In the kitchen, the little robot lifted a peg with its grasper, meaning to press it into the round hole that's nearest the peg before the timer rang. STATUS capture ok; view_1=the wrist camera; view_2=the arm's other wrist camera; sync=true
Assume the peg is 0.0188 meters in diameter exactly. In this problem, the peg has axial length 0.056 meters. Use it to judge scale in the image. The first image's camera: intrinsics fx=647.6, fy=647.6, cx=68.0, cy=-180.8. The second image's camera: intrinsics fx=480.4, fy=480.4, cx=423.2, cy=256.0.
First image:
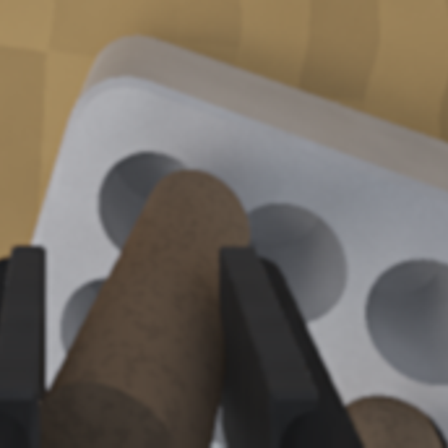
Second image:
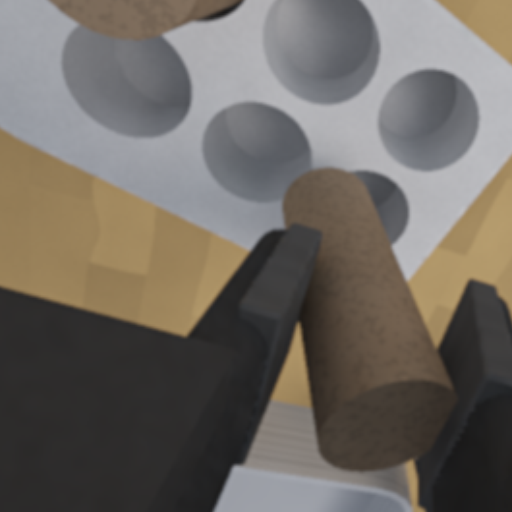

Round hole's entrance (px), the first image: (153, 209)
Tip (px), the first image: (197, 222)
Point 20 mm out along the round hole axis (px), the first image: (147, 276)
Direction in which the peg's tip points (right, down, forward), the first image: [0.35, 0.10, 0.93]
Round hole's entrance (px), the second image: (362, 214)
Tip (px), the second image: (327, 206)
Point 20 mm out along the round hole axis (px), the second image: (366, 262)
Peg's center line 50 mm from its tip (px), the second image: (381, 393)
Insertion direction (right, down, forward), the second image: [-0.15, -0.52, 0.84]
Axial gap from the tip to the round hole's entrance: 1.9 mm
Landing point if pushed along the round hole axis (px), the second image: (327, 203)
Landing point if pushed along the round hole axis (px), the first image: (197, 217)
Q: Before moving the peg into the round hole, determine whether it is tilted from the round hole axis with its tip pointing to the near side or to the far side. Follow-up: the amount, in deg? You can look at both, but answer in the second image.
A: Near side, 5°
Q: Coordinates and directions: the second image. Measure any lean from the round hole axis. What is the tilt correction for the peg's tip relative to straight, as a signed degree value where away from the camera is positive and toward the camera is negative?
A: +5°
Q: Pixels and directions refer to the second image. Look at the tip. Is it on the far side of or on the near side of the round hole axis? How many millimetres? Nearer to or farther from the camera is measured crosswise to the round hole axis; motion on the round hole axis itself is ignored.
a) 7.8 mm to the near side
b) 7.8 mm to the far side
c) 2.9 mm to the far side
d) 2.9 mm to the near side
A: d
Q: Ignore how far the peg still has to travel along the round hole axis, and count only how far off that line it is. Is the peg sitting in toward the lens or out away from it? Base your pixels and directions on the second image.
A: in
